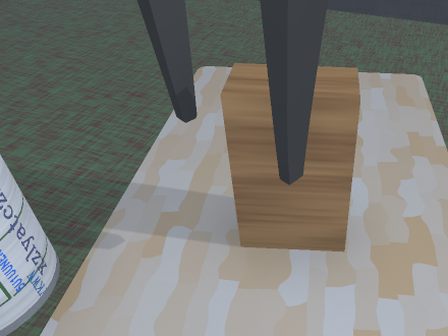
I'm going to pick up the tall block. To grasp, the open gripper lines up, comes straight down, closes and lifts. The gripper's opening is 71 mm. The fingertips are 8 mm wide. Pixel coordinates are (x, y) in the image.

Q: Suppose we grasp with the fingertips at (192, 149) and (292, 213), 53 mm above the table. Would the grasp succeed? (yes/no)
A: no
